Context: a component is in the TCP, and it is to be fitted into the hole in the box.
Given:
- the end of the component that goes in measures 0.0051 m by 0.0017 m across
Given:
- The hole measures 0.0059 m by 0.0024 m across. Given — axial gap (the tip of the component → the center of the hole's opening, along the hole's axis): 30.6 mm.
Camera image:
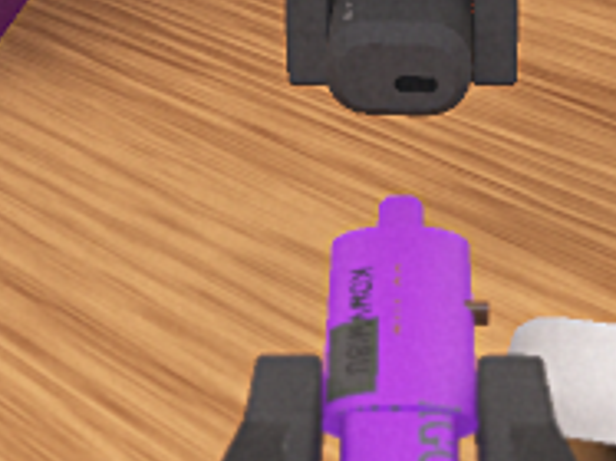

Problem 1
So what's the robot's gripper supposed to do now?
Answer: Tilt the component's tail end 2° left and 2° toward the camera, pivoting on its leading end. Shift the component 0.9 mm right and 1.5 mm away from the camera. Then slide it straight in.

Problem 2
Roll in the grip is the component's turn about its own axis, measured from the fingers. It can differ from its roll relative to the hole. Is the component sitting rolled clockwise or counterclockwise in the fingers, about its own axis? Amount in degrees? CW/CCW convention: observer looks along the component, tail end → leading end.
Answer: 0°

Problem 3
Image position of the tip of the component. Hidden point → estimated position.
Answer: [400, 200]

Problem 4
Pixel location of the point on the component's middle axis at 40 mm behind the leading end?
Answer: [399, 448]

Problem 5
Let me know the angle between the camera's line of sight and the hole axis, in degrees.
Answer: 28°

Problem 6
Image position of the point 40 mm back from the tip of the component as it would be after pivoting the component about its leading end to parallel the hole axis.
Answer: [383, 436]

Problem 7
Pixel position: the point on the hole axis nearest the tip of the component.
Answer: [407, 212]

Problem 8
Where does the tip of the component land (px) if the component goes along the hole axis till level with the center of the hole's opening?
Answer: [409, 74]

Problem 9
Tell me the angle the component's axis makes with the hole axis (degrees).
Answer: 3°
